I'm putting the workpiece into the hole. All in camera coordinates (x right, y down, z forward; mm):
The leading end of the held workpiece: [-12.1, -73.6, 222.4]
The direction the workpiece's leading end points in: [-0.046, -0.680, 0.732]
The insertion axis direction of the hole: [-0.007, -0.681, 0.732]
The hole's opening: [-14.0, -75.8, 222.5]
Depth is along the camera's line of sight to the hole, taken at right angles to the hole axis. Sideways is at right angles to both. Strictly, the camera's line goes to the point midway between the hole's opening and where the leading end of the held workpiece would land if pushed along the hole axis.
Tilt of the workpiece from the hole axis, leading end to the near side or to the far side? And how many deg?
far side, 0.3°
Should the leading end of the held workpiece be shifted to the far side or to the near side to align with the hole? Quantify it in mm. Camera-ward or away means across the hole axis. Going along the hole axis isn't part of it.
near side, 1 mm
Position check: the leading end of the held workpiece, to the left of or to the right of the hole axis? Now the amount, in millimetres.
right, 2 mm
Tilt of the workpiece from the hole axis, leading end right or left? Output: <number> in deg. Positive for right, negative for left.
-2.2
